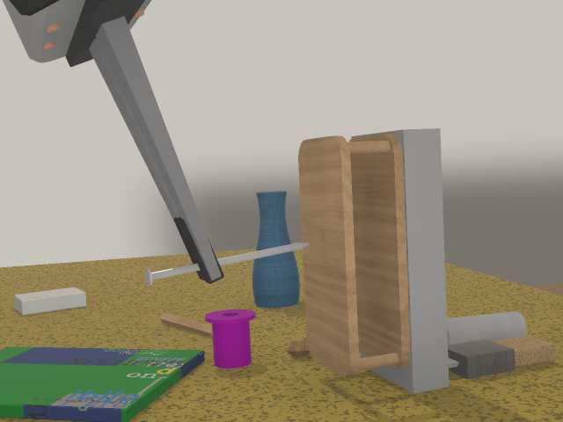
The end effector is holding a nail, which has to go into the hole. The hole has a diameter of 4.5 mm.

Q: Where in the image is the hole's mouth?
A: [322, 235]

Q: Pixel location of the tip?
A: [309, 243]

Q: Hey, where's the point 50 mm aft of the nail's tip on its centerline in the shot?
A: [202, 266]

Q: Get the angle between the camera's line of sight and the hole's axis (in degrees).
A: 66 deg

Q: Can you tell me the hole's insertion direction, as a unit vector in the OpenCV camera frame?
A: [0.94, -0.07, 0.35]

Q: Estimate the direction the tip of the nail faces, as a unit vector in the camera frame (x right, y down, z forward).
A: [0.90, -0.16, 0.42]

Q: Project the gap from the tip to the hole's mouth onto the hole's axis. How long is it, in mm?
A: 9.4 mm

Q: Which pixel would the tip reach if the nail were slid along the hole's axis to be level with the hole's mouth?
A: [328, 242]

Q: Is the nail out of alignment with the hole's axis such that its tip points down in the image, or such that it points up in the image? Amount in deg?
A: up, 6 deg

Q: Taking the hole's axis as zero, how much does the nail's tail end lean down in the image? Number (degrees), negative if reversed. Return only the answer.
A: 6

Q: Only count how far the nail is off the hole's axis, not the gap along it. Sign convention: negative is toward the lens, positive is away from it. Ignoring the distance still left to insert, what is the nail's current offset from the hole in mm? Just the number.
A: -5.8

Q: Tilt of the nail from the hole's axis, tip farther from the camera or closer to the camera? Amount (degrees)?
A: farther, 4 deg

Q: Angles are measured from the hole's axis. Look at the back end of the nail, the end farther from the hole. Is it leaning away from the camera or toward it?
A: Toward it

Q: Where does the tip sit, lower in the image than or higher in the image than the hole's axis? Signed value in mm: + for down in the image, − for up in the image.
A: 3.2

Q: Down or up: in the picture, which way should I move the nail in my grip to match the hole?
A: up
